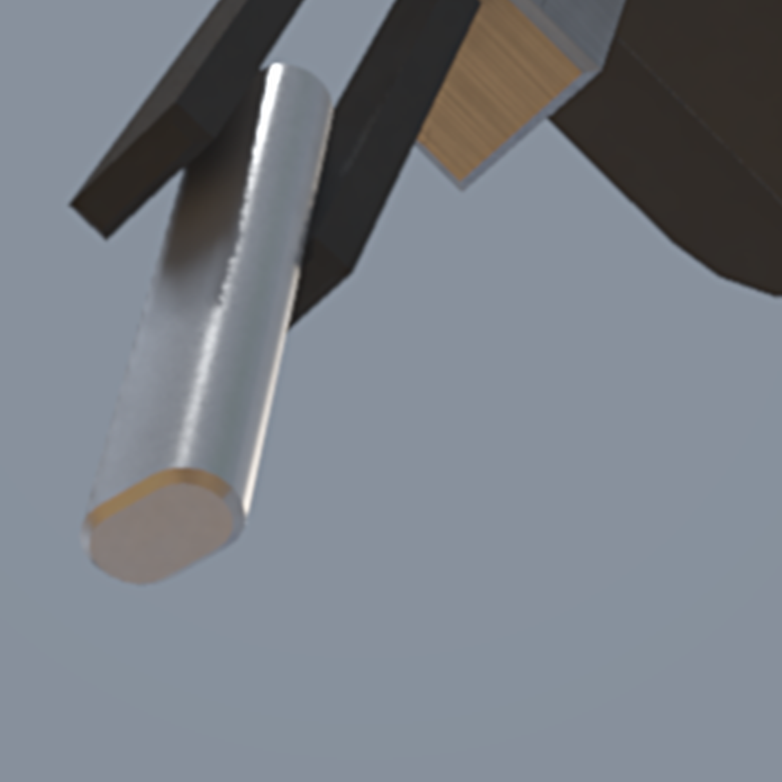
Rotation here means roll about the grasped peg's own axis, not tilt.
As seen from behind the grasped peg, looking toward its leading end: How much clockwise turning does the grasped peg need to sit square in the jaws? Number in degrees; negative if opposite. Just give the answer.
10
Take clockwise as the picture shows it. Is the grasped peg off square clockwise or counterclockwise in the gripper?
Clockwise
